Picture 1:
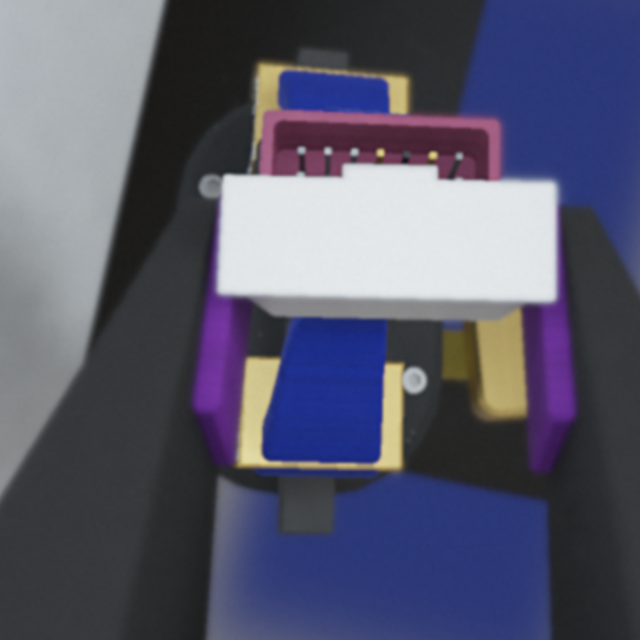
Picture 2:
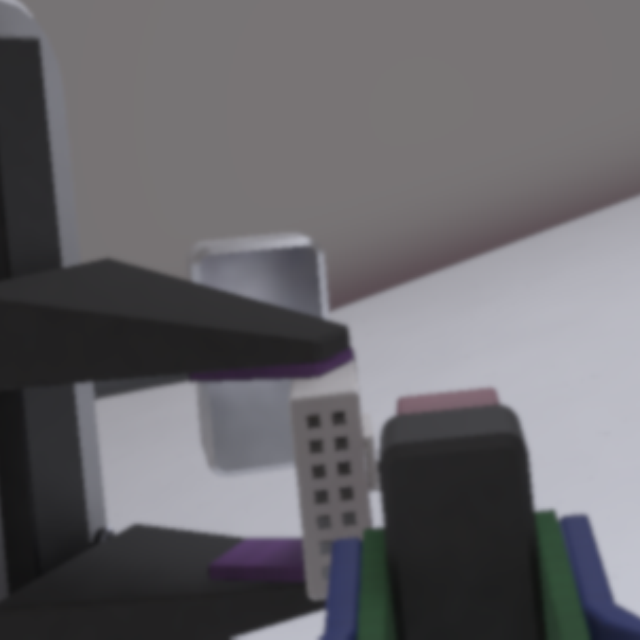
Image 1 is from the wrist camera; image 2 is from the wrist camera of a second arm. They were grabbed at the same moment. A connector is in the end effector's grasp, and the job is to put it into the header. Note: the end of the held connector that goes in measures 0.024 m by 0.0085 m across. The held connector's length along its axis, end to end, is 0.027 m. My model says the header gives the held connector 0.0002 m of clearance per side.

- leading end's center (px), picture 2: (334, 495)
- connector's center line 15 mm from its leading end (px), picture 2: (332, 464)
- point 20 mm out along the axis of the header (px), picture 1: (393, 98)
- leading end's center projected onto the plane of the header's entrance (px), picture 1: (383, 289)
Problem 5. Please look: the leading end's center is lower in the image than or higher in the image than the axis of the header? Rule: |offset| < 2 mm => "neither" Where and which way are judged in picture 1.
lower
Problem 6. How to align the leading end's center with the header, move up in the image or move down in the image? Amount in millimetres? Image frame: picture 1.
14.5 mm up
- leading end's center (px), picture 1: (387, 277)
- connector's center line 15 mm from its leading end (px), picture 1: (387, 258)
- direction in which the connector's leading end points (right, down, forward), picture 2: [0.08, -0.02, -1.00]
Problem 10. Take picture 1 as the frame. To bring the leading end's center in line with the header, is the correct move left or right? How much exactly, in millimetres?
0.2 mm left
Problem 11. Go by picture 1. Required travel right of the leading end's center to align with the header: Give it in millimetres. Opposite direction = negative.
-0.2
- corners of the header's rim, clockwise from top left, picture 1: (273, 119), (489, 128), (489, 204), (270, 196)
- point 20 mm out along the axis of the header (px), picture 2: (452, 454)
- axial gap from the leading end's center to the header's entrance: 7.2 mm
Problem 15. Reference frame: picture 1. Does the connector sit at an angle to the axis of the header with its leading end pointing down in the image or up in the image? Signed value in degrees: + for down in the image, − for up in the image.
-4
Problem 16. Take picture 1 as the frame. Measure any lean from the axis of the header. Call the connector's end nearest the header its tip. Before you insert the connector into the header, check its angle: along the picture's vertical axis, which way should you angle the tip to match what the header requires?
Down
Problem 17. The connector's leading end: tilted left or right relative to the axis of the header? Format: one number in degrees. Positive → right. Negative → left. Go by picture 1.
3
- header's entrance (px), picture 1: (381, 161)
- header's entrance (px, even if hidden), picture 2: (458, 508)
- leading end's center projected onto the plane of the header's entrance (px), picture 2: (330, 517)
